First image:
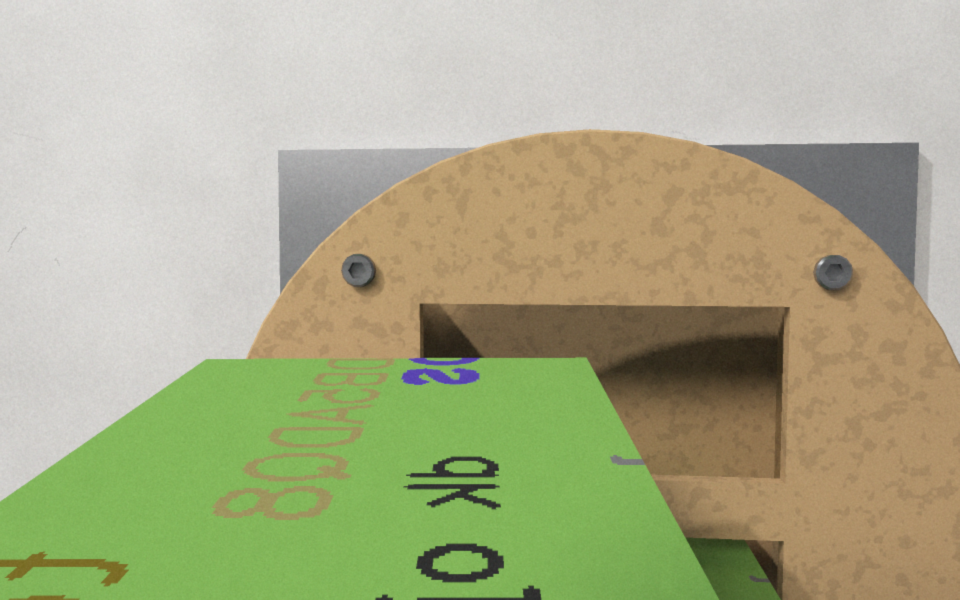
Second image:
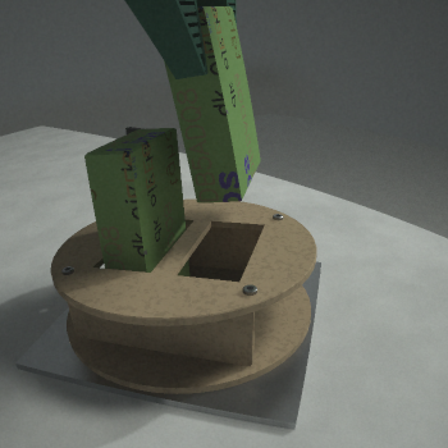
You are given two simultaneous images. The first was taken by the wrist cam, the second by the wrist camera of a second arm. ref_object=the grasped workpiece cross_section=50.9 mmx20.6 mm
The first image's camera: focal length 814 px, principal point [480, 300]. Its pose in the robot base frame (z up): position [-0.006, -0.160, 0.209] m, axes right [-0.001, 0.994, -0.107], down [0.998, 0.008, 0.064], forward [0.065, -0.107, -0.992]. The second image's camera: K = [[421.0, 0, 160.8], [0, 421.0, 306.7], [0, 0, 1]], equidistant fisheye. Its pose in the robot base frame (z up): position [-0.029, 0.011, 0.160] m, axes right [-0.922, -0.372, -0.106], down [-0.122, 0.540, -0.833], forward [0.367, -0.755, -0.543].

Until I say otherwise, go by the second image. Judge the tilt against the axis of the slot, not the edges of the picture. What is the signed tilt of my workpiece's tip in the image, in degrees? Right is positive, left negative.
6.8°

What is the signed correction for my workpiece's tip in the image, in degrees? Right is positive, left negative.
-6.8°

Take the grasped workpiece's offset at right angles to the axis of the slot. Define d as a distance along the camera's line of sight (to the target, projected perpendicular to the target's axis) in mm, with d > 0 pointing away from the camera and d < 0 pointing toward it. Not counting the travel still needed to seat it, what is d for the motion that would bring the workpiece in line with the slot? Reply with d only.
-28

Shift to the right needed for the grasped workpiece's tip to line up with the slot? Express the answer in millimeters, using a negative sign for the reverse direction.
-5

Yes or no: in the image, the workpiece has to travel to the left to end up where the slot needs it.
Yes

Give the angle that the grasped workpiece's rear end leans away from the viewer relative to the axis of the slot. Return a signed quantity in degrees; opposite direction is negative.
-4.4

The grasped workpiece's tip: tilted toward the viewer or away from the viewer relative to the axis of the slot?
Away

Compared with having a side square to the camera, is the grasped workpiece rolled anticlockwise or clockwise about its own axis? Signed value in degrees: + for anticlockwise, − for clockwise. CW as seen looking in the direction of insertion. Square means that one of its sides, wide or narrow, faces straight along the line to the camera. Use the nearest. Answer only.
-16.2

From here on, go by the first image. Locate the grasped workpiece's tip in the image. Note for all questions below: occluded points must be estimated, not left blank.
[398, 429]

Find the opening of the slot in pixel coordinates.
[599, 392]

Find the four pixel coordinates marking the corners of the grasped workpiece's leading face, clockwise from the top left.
[215, 364], [578, 362], [576, 494], [223, 495]

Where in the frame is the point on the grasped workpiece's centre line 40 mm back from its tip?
[352, 573]

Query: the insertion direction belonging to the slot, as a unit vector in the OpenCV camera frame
[0.11, -0.06, 0.99]

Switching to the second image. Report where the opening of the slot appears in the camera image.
[223, 246]

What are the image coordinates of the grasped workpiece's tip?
[232, 181]

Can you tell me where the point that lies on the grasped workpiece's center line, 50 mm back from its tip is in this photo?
[212, 80]

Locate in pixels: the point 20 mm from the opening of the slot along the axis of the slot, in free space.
[221, 205]

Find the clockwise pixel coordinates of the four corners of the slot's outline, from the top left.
[211, 221], [264, 224], [239, 282], [171, 274]

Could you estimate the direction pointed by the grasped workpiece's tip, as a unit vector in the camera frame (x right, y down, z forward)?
[0.23, 0.78, 0.58]

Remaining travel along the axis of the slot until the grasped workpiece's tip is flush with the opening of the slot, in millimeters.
22 mm

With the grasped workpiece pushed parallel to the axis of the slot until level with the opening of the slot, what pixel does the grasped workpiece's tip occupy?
[233, 223]

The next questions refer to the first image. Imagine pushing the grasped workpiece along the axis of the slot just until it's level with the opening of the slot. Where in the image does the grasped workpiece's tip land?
[426, 399]

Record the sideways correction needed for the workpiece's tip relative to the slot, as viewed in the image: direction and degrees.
Right, 6.0°

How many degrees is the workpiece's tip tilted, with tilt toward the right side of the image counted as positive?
-6.0°
